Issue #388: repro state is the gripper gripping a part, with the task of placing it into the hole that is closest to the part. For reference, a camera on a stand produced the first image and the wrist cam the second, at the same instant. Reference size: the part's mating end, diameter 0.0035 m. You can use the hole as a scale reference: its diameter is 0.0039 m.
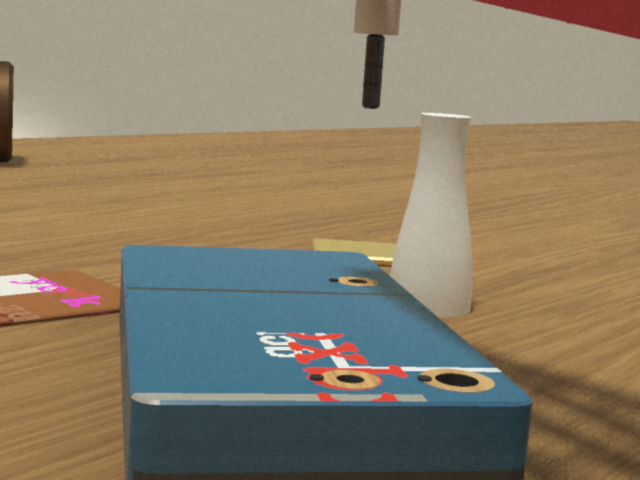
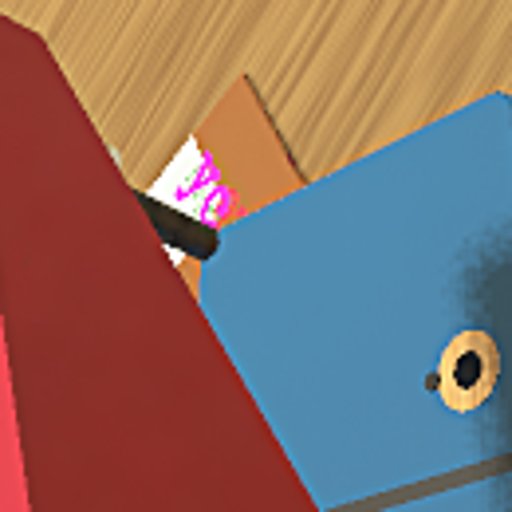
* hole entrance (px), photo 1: (357, 281)
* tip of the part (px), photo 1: (370, 108)
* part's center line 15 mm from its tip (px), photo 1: (376, 28)
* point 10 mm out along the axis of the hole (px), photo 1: (361, 231)
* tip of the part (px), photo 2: (211, 246)
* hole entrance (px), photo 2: (468, 370)
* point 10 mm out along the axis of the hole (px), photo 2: (396, 335)
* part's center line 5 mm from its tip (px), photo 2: (170, 226)
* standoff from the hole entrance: 34.1 mm
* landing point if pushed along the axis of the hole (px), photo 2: (467, 371)
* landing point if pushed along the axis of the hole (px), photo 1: (357, 281)

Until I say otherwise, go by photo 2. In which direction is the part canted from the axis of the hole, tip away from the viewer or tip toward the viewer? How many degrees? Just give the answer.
0°

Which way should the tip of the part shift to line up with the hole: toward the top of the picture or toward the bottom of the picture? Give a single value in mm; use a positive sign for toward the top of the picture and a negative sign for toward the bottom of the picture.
0.1

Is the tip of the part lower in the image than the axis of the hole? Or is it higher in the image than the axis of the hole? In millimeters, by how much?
lower, 0.1 mm

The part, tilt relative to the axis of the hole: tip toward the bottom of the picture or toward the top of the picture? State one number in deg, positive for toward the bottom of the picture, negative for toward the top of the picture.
0

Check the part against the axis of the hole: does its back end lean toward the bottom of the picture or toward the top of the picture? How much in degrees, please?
0°
